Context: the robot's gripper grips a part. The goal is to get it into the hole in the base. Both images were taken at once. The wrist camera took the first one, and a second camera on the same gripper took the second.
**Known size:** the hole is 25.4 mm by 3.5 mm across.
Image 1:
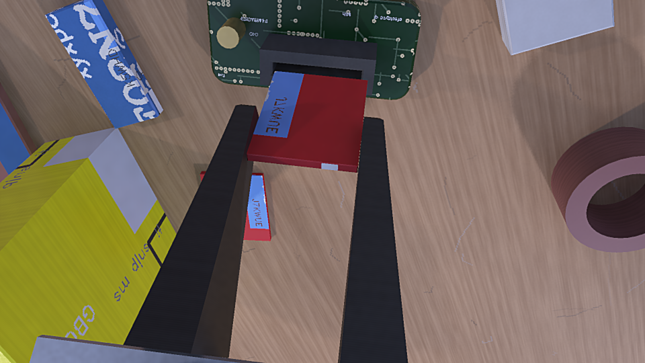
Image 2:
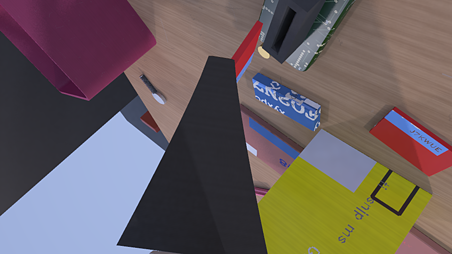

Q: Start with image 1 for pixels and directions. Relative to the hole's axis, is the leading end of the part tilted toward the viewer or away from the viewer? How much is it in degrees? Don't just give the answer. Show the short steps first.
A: Leading end at [321, 78]
30 mm back along its center line: [303, 157]
If it were straight, that would be at [304, 135]
The difference has a component of 23.0 px away from the viewer
At about 4.01 px/mm, that's 23.0 / 4.01 = 5.7 mm
Its tail end leans asin(5.7 / 30) = 11° that way, so its leading end points toward the viewer
Answer: 11 degrees toward
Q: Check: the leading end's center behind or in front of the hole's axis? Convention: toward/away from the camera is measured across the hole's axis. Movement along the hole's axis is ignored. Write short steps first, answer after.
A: Image 1: leading end at [321, 78], hole at [316, 72]
Image 2: leading end at [254, 42], hole at [281, 32]
Let g be the gap along the axis, d the offset away from image 1's camera, and s the offset to the right in image 1
s ≈ 1.6 mm
In image 1 it looks 1.1 mm out along the axis: 0.4 g + 0.92 d - 0.01 s = 1.1
In image 2 it looks 8.9 mm out along the axis: 0.82 g - 0.01 d - 0.57 s = 8.9
Solving: g = 11.9 mm, d = -4.0 mm
Answer: in front
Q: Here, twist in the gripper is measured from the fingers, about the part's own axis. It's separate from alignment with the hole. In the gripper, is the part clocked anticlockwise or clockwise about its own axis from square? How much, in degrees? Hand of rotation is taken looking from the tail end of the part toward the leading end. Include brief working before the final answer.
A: Across its leading end, its midline runs from [275, 74] to [367, 83]
Square in the fingers, that would run from [275, 74] to [367, 83]
So it's rolled about 0°
Answer: 0 degrees
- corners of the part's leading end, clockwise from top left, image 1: [275, 70], [367, 79], [367, 86], [275, 77]
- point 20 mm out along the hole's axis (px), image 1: [306, 103]
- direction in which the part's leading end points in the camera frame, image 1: [0.13, -0.71, 0.69]
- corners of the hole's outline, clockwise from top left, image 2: [287, 6], [295, 12], [277, 54], [270, 48]
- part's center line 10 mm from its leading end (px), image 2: [239, 64]
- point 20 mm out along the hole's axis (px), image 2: [245, 67]
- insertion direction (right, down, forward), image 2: [0.66, -0.68, 0.31]
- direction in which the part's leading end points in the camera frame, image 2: [0.51, -0.80, 0.33]
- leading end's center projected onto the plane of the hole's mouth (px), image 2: [275, 22]
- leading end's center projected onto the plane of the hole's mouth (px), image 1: [325, 61]
